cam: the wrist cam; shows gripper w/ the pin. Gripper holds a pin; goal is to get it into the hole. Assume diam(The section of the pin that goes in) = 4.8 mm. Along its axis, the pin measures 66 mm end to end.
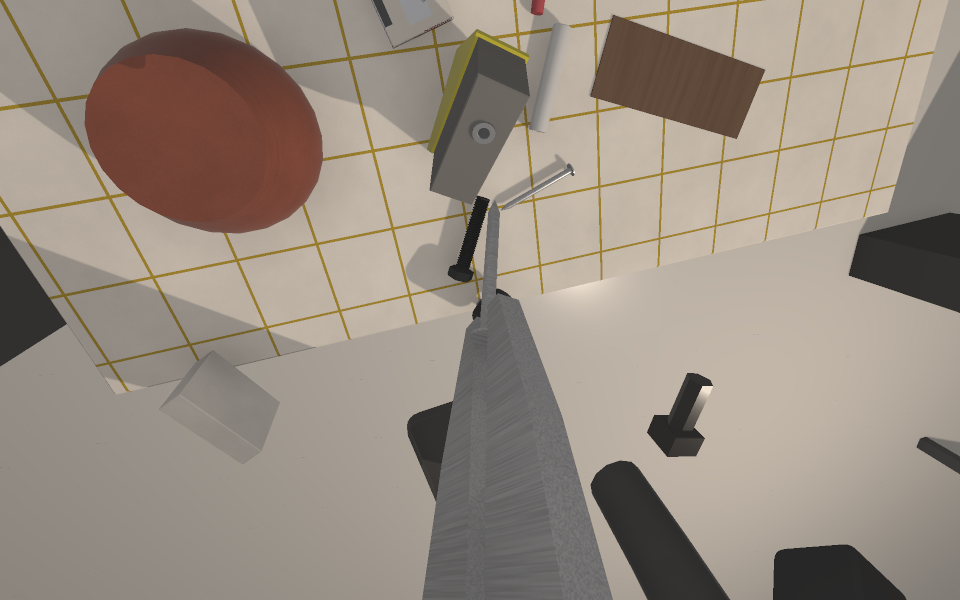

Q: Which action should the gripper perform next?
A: Swing the pin's tail end 3.3° right, pivoting on its tip. Shift the pin 0.0047 m left and 0.0103 m farther from the camera. Then push it straight in.
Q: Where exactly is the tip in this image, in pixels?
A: (494, 201)
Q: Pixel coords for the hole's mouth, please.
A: (483, 133)
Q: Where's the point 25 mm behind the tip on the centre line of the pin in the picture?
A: (492, 245)
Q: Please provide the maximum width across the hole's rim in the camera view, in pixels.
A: 12
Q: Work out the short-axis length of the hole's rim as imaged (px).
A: 11
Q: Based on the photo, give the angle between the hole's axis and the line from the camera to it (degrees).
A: 31.7
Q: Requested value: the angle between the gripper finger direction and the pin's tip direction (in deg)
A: 3.3
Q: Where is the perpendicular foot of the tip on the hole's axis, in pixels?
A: (483, 219)
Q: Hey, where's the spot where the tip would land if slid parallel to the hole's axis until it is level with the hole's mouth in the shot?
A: (492, 115)
